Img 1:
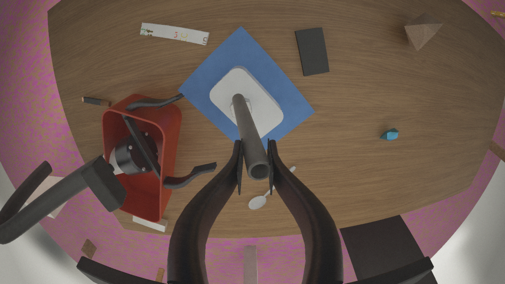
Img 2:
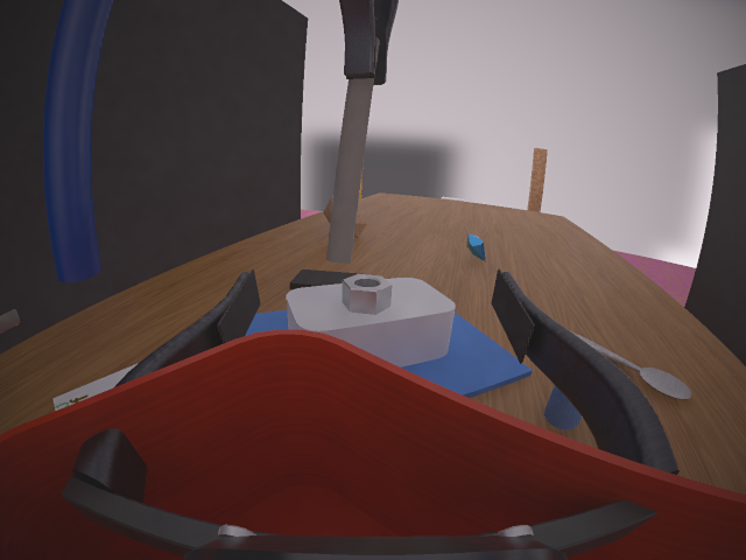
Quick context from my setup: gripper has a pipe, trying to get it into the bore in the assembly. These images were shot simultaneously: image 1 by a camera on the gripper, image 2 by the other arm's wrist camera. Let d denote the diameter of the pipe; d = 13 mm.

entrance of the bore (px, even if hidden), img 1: (240, 109)
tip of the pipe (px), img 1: (238, 99)
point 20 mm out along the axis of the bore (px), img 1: (240, 116)
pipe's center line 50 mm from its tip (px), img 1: (243, 117)
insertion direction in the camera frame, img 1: [-0.02, -0.49, 0.87]
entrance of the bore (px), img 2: (366, 281)
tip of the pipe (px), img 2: (338, 260)
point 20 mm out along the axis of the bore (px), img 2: (368, 244)
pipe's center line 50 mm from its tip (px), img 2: (350, 163)
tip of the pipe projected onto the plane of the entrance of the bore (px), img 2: (338, 278)
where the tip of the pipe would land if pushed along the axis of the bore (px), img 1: (238, 96)
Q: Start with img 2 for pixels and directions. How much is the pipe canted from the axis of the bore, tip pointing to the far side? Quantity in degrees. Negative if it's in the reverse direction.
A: -7.1
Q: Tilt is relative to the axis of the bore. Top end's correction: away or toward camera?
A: toward
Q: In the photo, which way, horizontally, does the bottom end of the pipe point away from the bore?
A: Left
